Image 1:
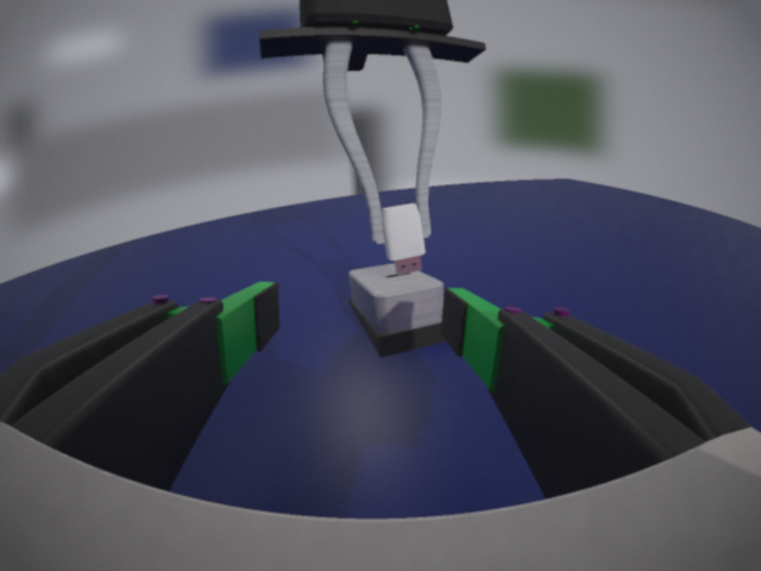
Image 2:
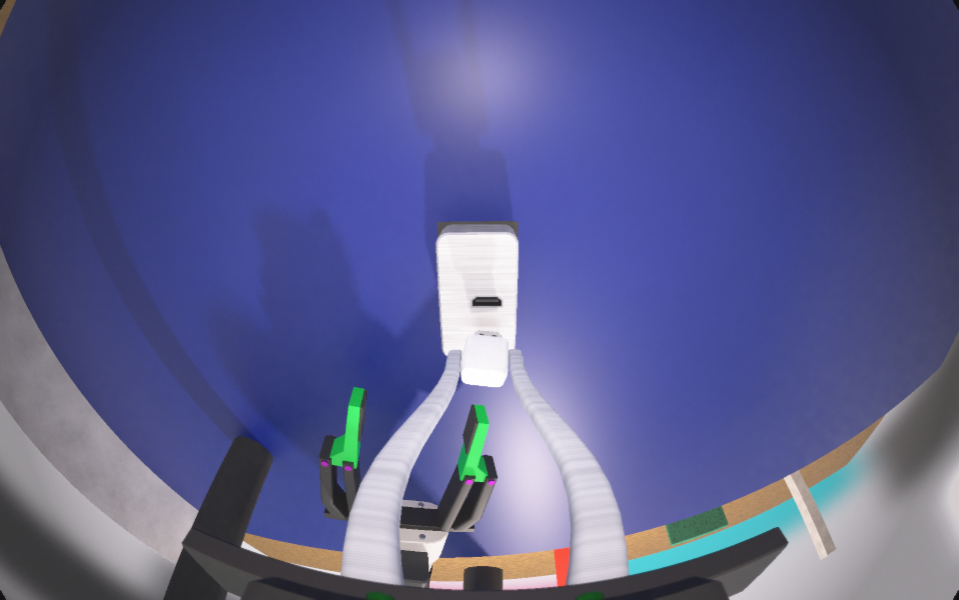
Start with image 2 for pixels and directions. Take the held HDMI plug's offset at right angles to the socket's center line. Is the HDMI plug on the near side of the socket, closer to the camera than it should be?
No
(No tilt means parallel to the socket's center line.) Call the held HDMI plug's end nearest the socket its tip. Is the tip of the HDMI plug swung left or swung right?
It's swung right.
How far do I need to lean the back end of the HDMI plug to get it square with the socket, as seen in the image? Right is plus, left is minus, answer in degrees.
4.2°
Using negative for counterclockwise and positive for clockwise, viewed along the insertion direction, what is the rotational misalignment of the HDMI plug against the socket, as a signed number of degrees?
+5.1°
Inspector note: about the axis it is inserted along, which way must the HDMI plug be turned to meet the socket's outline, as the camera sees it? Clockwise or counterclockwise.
counterclockwise
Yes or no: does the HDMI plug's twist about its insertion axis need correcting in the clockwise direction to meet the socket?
No
